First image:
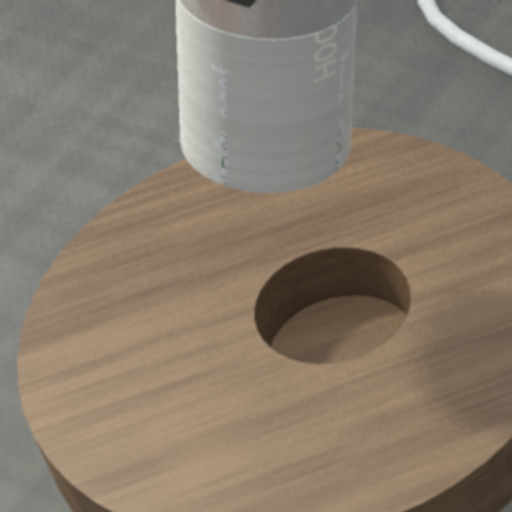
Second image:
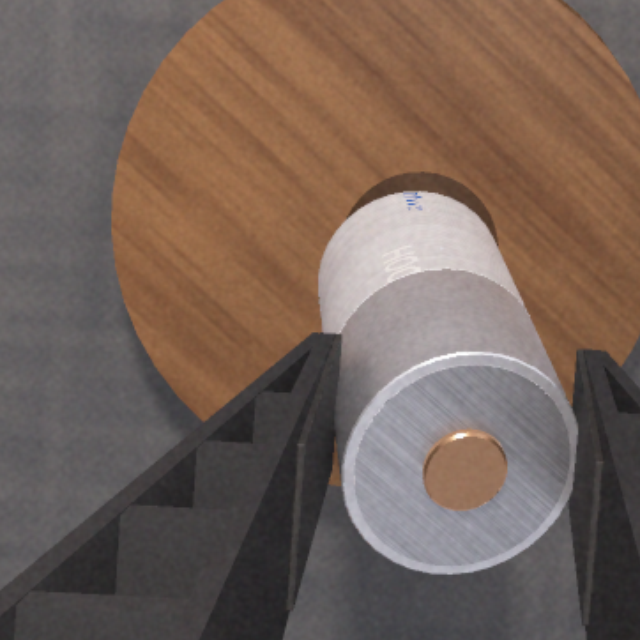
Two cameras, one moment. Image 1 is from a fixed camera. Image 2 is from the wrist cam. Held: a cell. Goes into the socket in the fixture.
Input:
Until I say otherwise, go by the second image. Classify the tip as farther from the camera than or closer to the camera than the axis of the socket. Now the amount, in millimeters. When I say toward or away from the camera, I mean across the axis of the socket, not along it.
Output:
5.7 mm closer
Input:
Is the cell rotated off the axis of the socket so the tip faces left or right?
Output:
left
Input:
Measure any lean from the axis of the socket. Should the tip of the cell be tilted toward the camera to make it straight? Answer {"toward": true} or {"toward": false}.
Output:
{"toward": false}
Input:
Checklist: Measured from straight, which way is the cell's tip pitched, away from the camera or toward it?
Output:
The tip is pitched 5° toward the camera.
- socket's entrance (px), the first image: [332, 304]
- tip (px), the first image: [266, 143]
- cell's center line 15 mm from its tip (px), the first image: [266, 61]
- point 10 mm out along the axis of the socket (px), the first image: [322, 263]
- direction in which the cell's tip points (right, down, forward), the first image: [-0.12, 0.72, 0.68]
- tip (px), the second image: [410, 277]
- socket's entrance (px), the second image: [419, 249]
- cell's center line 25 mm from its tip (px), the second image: [433, 358]
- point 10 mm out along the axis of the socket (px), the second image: [415, 267]
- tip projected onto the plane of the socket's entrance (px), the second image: [423, 216]
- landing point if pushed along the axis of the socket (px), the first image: [305, 292]
